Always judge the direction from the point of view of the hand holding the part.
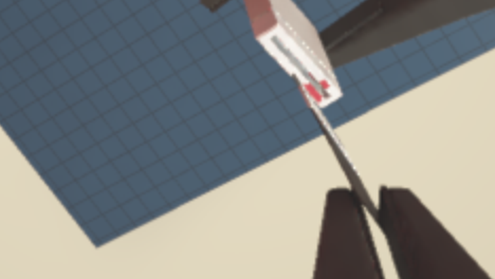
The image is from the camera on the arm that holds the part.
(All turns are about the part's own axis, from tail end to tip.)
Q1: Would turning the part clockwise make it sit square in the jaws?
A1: yes

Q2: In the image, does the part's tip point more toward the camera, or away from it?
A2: away

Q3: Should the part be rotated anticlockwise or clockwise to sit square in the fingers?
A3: clockwise
